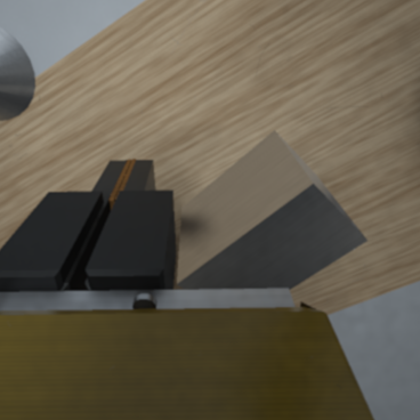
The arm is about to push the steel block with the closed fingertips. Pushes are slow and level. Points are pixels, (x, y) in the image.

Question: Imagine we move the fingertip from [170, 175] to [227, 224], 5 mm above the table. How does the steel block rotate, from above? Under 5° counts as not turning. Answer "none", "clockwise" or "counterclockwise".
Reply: counterclockwise
